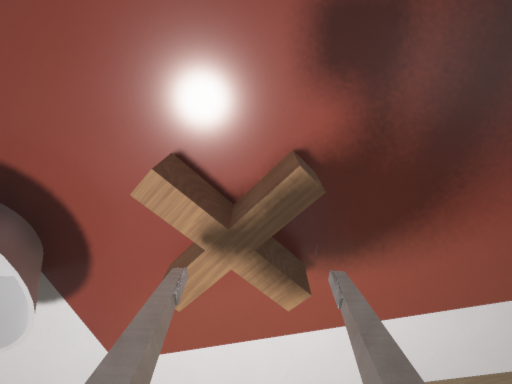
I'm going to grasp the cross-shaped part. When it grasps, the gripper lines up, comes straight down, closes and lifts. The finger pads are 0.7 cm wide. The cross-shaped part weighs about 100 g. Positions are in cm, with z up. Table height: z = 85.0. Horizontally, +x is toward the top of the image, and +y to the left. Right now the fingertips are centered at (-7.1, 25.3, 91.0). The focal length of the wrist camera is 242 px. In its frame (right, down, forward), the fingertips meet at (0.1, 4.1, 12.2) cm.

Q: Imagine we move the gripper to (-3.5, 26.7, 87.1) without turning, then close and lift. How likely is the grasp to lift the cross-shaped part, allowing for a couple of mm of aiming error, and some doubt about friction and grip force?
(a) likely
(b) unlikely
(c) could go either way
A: b
